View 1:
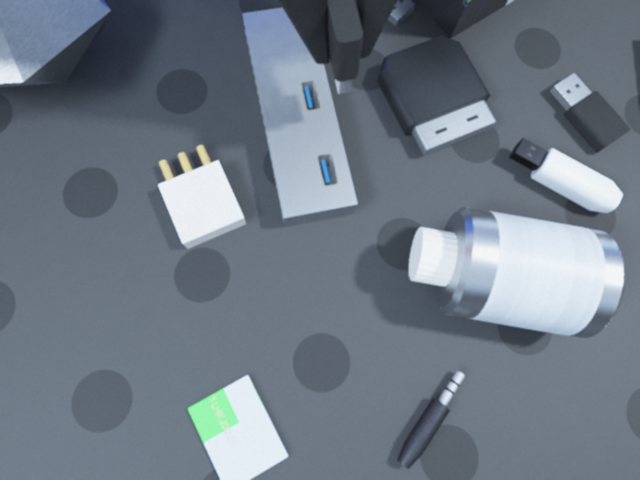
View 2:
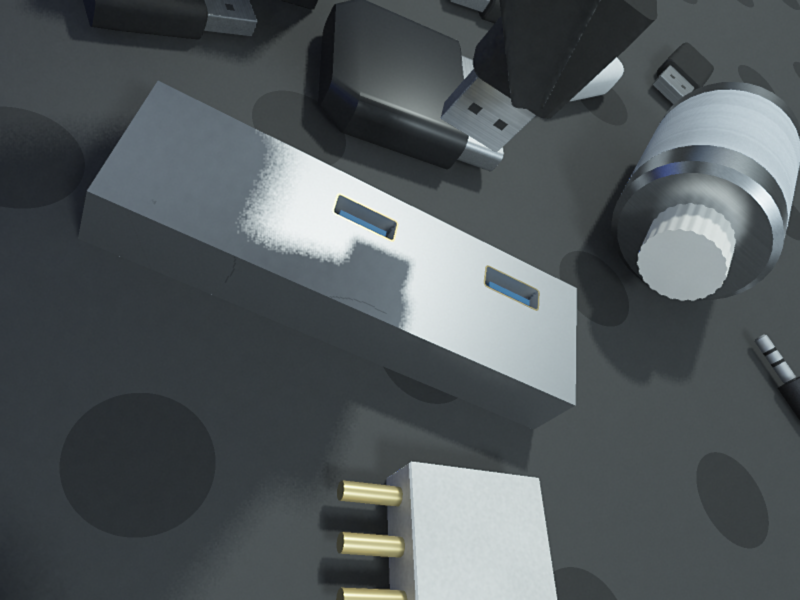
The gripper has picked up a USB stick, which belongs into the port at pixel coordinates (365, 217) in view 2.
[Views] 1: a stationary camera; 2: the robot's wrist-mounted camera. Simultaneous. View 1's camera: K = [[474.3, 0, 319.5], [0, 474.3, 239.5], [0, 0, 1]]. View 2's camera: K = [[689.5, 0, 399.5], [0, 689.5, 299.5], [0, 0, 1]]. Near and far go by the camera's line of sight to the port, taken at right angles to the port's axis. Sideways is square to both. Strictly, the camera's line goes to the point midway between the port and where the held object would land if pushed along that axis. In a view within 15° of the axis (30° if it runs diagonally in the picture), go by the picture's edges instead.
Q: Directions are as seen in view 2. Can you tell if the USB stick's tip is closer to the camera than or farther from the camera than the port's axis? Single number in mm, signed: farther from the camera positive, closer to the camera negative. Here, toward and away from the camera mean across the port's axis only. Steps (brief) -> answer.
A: View 2: tip at (470, 128), port at (365, 217)
View 1: tip at (340, 77), port at (310, 95)
Let g be the gap along the axis, d the offset away from view 2's camera, and s the offset to the right in view 2
s ≈ 5.3 mm
In view 2 it looks 23.3 mm out along the axis: 0.71 g + 0.7 d - 0.02 s = 23.3
In view 1 it looks 10.5 mm across the axis (right is positive): 1.0 d - 0.04 s = 10.5
Solving: g = 22.4 mm, d = 10.7 mm
Final answer: 10.7
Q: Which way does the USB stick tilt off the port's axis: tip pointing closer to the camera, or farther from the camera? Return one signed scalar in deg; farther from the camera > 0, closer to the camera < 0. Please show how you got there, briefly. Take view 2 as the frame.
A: If it were straight, the USB stick would be seen about 56° from end-on
It's seen about 53° from end-on
Its tail end leans 56 - 53 = 3° closer to the camera, so its tip points farther from the camera
Final answer: 3
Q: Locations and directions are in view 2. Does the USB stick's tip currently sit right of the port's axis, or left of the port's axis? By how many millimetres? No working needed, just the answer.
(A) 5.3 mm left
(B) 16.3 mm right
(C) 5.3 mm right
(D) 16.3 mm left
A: C
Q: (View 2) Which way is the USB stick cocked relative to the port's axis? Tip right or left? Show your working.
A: Tip at (470, 128)
10 mm back along its center line: (505, 91)
If it were straight, that would be at (502, 86)
The difference has a component of 4.9 px right
At about 6.13 px/mm, that's 4.9 / 6.13 = 0.8 mm
Its tail end leans asin(0.8 / 10) = 5° that way, so its tip points left
Final answer: Left
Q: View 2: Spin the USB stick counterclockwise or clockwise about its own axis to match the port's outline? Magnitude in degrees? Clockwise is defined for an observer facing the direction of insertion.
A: 0°
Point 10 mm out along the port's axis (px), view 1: (311, 81)
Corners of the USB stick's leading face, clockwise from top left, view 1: (331, 64), (343, 61), (350, 91), (338, 94)
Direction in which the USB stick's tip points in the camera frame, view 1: [0.01, 0.17, 0.99]
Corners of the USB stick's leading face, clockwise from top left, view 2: (443, 102), (499, 136), (496, 154), (439, 119)
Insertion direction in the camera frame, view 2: [-0.45, 0.49, 0.75]
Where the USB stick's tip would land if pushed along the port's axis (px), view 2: (410, 204)
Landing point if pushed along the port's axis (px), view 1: (335, 109)
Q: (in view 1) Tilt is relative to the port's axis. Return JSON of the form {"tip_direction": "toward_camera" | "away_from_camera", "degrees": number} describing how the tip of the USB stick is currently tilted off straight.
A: {"tip_direction": "away_from_camera", "degrees": 5}
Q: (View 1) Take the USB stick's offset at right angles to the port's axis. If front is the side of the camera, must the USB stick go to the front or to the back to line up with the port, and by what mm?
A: To the back, 5.1 mm.
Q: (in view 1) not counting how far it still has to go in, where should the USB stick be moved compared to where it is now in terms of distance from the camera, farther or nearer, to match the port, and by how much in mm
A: farther, 5.1 mm
